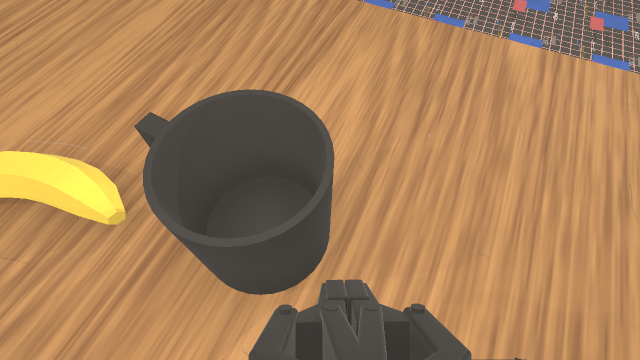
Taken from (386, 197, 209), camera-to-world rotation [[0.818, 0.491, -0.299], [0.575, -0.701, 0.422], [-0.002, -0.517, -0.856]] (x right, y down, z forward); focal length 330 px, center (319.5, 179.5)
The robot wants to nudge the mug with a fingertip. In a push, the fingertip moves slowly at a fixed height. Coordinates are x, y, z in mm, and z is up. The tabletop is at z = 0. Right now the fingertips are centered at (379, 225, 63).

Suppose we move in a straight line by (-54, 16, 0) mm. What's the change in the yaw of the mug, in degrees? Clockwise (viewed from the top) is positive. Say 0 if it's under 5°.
0

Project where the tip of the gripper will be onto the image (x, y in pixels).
(268, 210)

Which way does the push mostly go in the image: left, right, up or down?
up

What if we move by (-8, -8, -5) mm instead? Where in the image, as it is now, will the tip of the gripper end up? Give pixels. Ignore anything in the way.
(318, 312)

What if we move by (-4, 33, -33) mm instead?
(367, 260)

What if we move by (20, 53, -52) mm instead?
(414, 266)
